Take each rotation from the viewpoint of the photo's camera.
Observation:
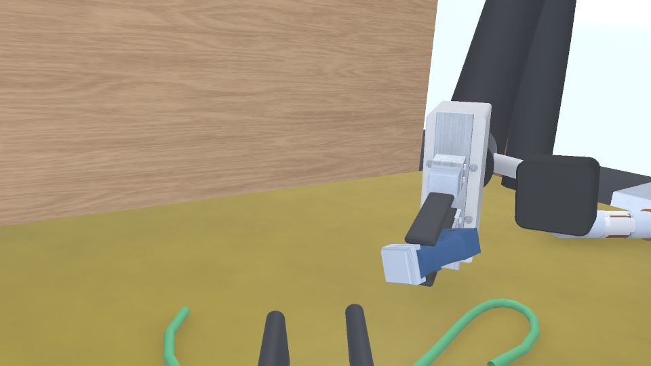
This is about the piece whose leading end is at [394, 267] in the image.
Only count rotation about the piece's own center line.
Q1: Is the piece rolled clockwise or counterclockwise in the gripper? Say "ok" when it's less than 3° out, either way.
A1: Counterclockwise
